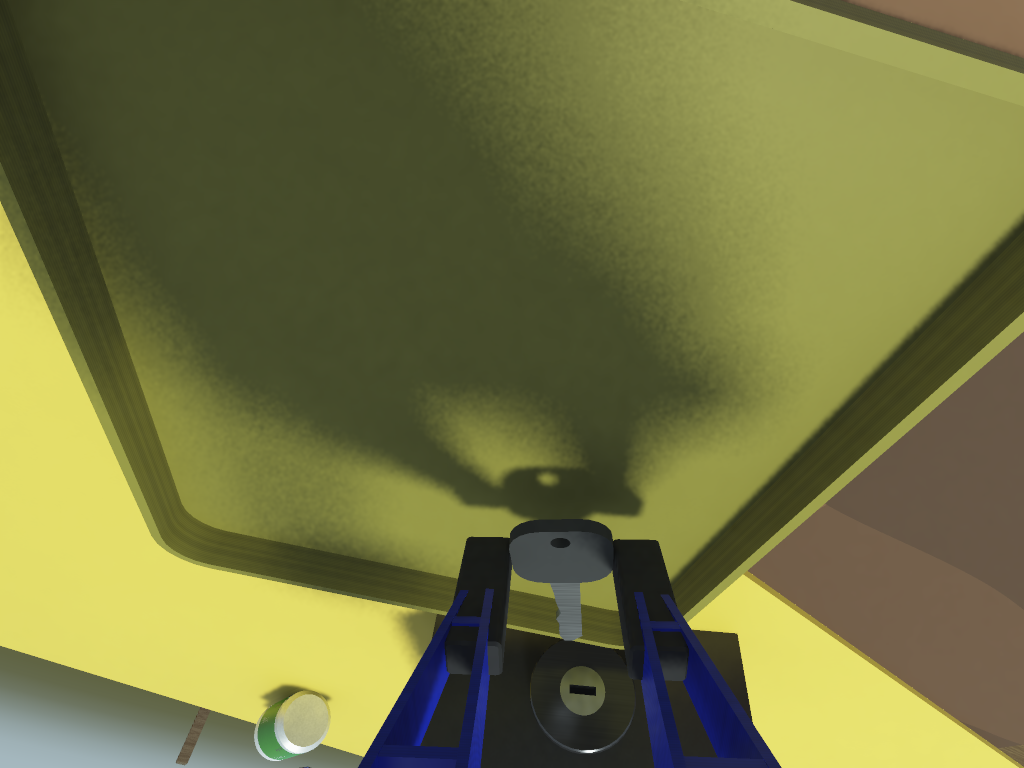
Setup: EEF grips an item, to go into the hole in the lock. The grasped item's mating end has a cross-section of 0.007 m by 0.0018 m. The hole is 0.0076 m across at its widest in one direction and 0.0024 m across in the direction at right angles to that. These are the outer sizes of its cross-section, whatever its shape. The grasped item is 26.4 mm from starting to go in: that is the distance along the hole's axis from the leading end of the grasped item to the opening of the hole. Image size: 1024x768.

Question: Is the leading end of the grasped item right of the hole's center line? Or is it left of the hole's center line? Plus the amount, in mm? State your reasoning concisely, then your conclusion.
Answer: Leading end at (568, 637), hole at (582, 690)
Gap along the axis ≈ 26.4 mm
Pushed straight in, it lands at (566, 672)
Its miss has a component of 17.4 px left
Scale that way ≈ 3.47 px/mm
Offset = 17.4 / 3.47 = 5.0 mm
Answer: left, 5.0 mm
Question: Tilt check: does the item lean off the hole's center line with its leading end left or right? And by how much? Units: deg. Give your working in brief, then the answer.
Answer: Leading end at (568, 637)
50 mm back along its center line: (560, 537)
If it were straight, that would be at (575, 538)
The difference has a component of 14.8 px left
At about 4.97 px/mm, that's 14.8 / 4.97 = 3.0 mm
Its rear end leans asin(3.0 / 50) = 3° that way, so its leading end points right
Answer: right, 3 degrees
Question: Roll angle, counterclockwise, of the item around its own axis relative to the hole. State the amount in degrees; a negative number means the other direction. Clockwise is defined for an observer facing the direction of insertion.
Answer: 3
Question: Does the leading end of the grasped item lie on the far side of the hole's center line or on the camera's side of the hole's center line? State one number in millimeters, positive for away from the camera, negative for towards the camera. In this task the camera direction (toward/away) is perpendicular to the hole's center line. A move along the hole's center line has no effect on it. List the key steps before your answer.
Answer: Leading end at (568, 637), hole at (582, 690)
Gap along the axis ≈ 26.4 mm
Pushed straight in, it lands at (566, 672)
Its miss has a component of 14.6 px away from the camera
Scale that way ≈ 3.68 px/mm
Offset = 14.6 / 3.68 = 4.0 mm
Answer: 4.0
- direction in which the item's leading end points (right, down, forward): [0.10, 0.72, 0.68]
